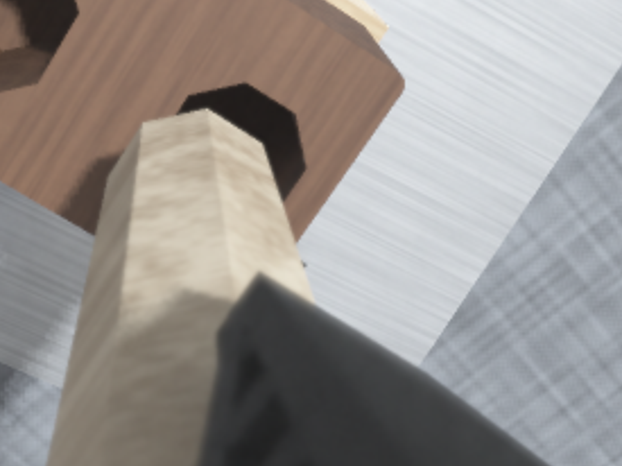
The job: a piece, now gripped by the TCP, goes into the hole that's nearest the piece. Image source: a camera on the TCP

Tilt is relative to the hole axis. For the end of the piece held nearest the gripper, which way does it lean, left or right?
right
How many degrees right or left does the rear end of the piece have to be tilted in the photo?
2° left.
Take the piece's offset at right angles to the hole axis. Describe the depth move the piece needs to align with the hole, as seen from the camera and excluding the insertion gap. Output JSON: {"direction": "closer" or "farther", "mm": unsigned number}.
{"direction": "farther", "mm": 4.1}
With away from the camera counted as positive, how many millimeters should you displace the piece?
4.1 mm
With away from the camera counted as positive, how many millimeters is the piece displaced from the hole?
-4.1 mm
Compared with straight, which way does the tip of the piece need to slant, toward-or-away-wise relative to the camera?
Toward the camera
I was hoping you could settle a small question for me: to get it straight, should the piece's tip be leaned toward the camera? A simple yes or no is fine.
Yes
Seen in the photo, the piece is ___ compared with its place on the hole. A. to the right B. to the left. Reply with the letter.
B
